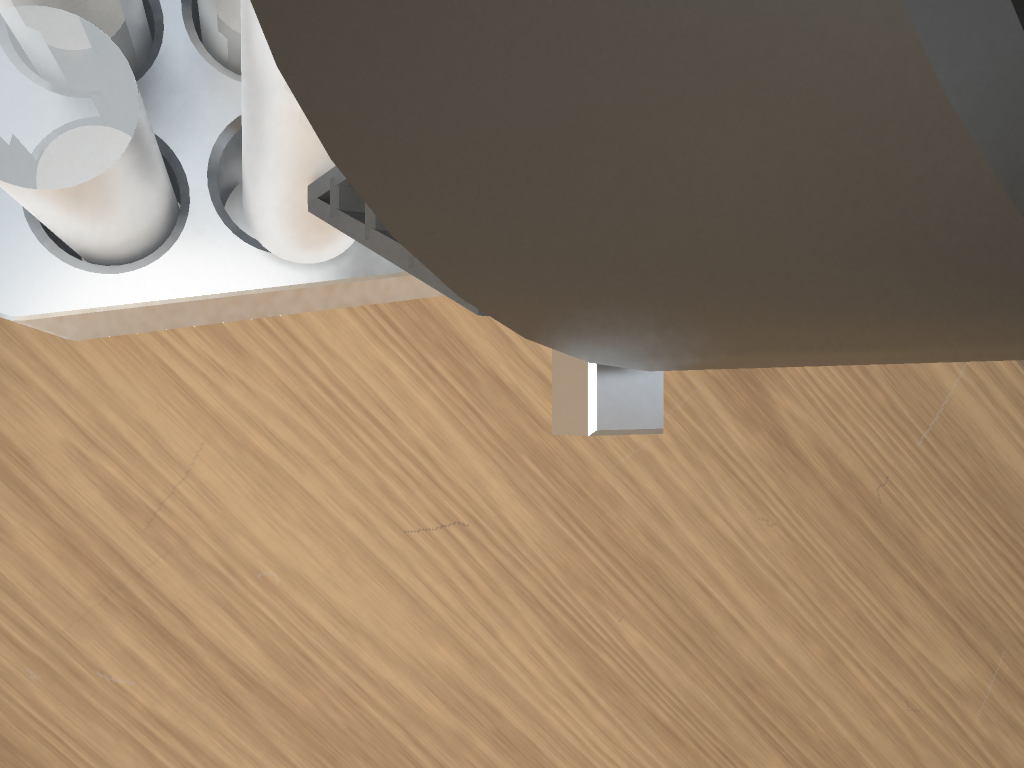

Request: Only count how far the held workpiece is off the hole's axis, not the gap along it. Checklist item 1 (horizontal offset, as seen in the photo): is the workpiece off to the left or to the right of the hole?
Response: Right

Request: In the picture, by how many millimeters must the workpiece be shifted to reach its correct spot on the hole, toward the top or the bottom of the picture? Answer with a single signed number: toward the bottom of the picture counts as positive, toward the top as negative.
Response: -6.0 mm
